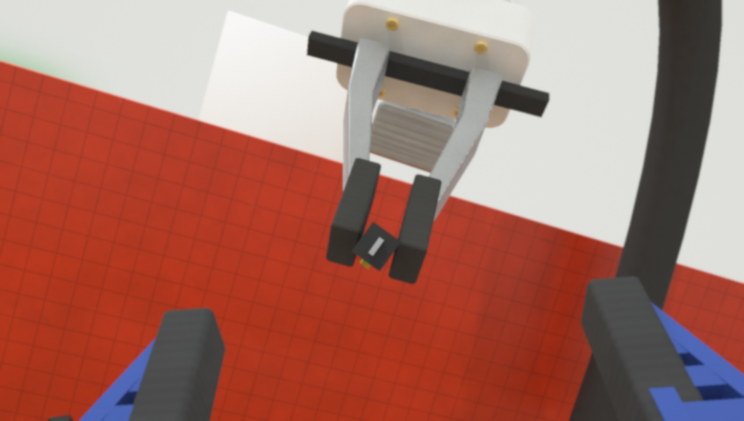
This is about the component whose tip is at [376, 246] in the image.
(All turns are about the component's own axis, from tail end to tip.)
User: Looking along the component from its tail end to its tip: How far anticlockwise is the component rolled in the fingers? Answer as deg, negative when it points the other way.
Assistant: 20

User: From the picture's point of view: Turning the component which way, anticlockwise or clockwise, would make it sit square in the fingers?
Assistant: anticlockwise

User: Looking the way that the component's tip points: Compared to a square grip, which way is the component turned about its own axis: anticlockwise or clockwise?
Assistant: anticlockwise

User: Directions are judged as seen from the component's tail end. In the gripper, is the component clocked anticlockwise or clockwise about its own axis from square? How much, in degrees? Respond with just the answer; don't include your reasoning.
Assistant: 20° anticlockwise
